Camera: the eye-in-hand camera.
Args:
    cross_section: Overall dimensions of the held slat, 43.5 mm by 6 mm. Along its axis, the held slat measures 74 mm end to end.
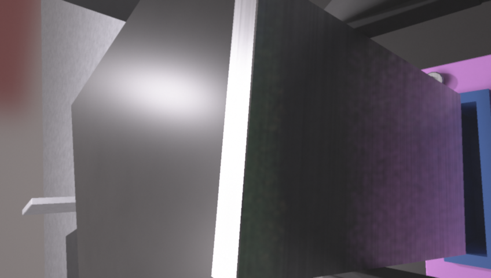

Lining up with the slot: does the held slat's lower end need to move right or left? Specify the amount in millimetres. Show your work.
Tip at [451, 171], slot at [465, 177]
Gap along the axis ≈ 11.4 mm
Pushed straight in, it lands at [461, 172]
Its miss has a component of 3.9 px left
Scale that way ≈ 3.87 px/mm
Offset = 3.9 / 3.87 = 1.0 mm
So: 1.0 mm right
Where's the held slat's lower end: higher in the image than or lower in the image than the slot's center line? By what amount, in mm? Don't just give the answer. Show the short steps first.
Tip at [451, 171], slot at [465, 177]
Gap along the axis ≈ 11.4 mm
Pushed straight in, it lands at [461, 172]
Its miss has a component of 5.2 px up in the image
Scale that way ≈ 3.32 px/mm
Offset = 5.2 / 3.32 = 1.6 mm
So: 1.6 mm higher
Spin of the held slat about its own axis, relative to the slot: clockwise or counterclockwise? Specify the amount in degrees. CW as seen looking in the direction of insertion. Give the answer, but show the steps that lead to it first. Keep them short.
Across its tip, its midline runs from [449, 96] to [453, 252]
Matched to the slot, that would run from [448, 96] to [453, 252]
So it's rolled about 0°
So: 0°
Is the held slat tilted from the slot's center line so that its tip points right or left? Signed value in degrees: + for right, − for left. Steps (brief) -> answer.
Tip at [451, 171]
50 mm back along its center line: [341, 145]
If it were straight, that would be at [370, 168]
The difference has a component of 29.1 px left
At about 5.23 px/mm, that's 29.1 / 5.23 = 5.6 mm
Its rear end leans asin(5.6 / 50) = 6° that way, so its tip points right
So: 6
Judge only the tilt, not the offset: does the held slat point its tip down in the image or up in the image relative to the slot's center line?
Down
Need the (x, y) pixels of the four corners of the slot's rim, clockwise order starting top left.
[446, 105], [476, 101], [487, 257], [455, 252]
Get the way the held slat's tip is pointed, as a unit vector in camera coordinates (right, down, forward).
[0.79, 0.15, 0.60]
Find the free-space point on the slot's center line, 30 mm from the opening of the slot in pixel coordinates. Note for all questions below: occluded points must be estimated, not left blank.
[434, 177]
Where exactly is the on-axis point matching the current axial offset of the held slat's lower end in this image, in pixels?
[455, 177]
